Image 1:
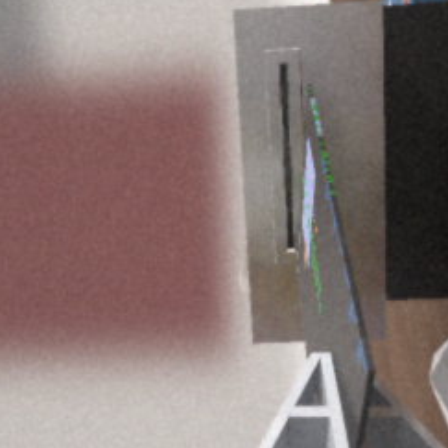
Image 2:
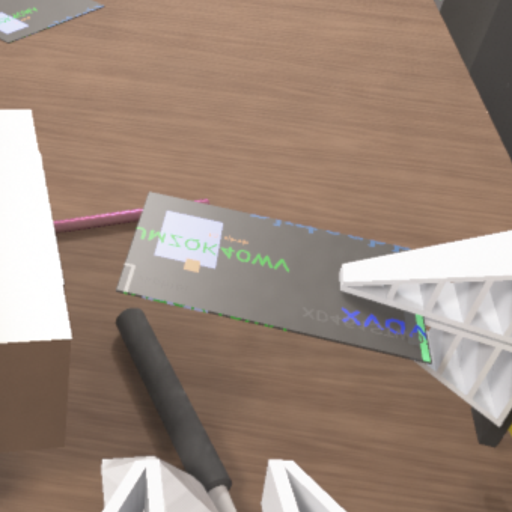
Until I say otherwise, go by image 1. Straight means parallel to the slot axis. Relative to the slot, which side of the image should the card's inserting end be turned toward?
Right

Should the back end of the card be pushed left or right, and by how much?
Left, 3.1°

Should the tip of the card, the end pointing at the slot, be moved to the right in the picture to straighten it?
Yes

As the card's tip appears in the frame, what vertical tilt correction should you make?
Tip tilted down

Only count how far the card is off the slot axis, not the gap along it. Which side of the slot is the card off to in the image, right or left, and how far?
Right, 3.9 mm

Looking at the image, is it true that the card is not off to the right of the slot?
No

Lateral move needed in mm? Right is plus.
-3.9 mm

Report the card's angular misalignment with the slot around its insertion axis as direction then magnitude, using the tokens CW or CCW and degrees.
CW 4.0

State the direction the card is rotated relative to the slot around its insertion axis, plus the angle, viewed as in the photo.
clockwise, 4.0°

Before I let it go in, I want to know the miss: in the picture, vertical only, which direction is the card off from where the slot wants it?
Down
